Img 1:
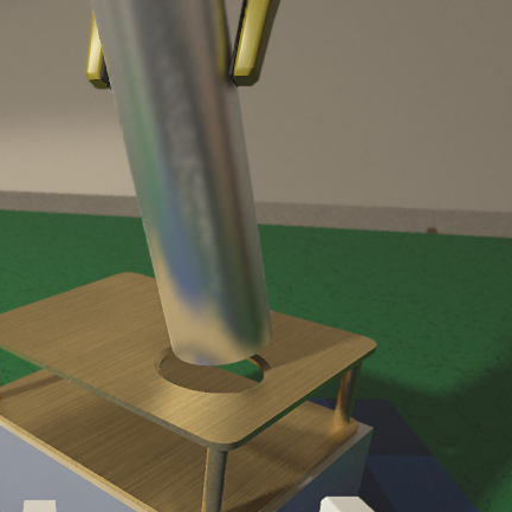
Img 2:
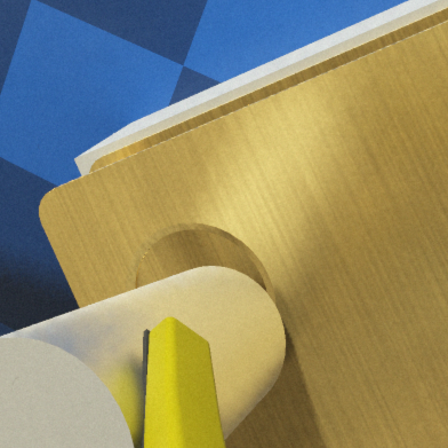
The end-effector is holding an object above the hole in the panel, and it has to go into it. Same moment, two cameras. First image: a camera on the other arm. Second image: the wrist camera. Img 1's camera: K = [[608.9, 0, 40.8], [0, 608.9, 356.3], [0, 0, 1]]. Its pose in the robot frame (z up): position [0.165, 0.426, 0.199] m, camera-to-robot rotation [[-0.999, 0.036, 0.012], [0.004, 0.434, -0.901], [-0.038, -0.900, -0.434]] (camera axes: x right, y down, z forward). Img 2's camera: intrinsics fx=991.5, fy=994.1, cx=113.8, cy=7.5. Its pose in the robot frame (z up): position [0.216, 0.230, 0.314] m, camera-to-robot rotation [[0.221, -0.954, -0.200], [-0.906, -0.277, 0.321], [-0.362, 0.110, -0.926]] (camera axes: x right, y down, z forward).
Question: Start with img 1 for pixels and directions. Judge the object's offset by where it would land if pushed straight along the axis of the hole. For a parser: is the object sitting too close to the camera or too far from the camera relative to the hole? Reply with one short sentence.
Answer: It is too far from the camera.
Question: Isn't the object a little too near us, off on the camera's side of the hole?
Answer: No
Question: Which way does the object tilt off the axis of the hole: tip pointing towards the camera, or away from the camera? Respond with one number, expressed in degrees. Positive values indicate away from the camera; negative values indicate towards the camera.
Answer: +7
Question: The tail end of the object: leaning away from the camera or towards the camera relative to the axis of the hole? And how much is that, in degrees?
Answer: 7 degrees towards
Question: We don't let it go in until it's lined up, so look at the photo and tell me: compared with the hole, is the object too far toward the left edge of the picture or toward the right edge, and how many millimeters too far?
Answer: Toward the right edge, 2.0 mm
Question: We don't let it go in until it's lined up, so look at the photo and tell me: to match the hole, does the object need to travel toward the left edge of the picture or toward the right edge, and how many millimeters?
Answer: Toward the left edge, 2.0 mm
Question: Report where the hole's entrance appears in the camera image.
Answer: (211, 365)
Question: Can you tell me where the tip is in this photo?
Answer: (221, 338)
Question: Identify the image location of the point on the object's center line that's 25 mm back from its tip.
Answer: (206, 263)
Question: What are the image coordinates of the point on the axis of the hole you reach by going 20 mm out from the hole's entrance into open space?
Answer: (217, 302)
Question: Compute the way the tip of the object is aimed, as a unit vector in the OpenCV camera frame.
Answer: [0.30, 0.84, 0.46]
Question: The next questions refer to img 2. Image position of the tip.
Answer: (215, 338)
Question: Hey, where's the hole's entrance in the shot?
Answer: (198, 299)
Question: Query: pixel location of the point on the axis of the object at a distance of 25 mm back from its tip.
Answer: (183, 359)
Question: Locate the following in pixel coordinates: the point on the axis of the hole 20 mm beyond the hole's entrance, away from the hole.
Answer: (170, 338)
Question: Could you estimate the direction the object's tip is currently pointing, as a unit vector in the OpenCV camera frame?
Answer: [0.33, 0.15, 0.93]
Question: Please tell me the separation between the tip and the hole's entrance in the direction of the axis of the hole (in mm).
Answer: 5.7
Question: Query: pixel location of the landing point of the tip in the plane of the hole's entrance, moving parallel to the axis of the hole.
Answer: (222, 327)
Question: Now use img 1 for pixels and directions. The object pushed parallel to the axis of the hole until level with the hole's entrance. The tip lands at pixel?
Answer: (219, 355)
